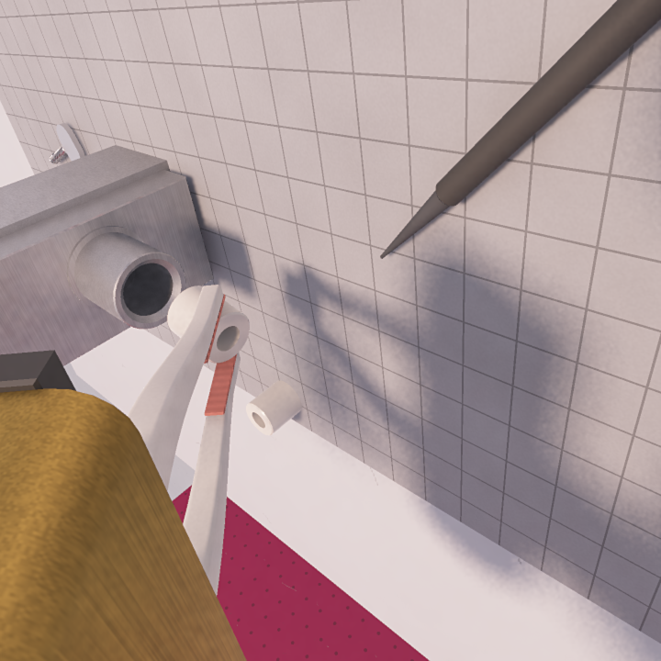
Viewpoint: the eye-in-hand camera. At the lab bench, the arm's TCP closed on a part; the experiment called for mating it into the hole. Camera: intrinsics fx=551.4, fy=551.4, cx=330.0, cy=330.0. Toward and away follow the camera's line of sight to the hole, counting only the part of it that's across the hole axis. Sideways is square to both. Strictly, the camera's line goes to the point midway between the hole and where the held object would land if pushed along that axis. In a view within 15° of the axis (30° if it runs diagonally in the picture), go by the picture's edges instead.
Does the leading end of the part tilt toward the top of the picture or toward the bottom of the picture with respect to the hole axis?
up
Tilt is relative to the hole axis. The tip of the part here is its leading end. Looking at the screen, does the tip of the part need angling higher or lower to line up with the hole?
Lower
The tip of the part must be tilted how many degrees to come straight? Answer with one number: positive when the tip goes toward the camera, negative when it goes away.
-6°
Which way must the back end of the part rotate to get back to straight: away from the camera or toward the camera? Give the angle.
Toward the camera, 6°
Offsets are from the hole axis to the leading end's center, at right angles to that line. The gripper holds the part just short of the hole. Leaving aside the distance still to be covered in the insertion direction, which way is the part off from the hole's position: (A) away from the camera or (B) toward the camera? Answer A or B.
A
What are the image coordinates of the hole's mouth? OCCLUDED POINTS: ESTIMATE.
[152, 291]
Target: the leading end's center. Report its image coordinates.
[191, 310]
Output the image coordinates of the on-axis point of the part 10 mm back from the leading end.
[210, 325]
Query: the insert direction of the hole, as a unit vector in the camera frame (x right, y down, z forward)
[-0.73, -0.35, 0.58]
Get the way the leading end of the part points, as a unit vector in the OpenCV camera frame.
[-0.72, -0.47, 0.51]
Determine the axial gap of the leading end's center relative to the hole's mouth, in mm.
19
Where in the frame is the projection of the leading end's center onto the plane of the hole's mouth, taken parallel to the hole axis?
[159, 292]
